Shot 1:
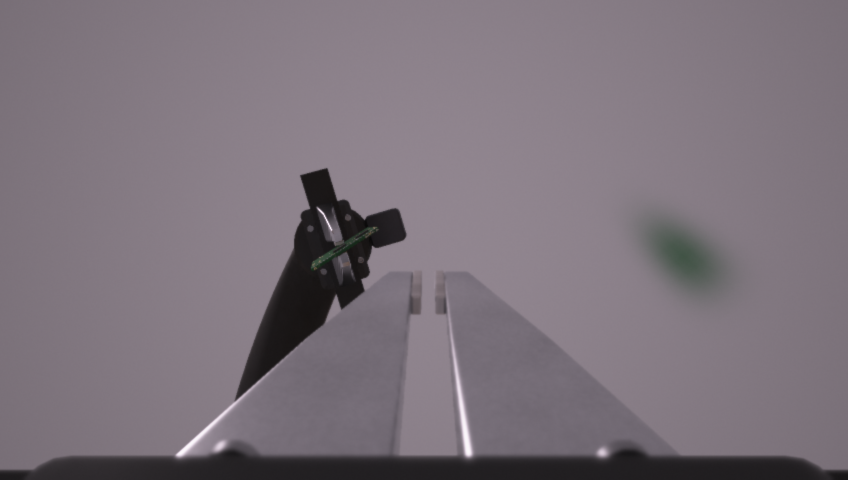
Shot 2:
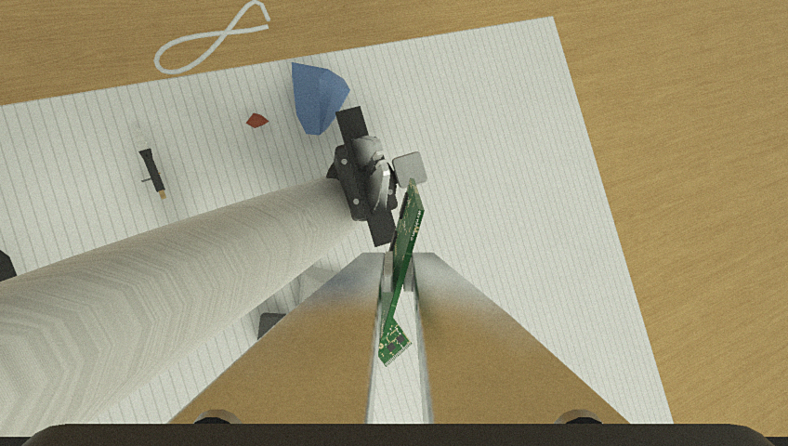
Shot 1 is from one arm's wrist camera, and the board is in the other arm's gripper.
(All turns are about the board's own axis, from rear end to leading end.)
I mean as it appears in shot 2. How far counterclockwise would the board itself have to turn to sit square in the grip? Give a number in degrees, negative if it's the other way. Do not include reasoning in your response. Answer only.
15
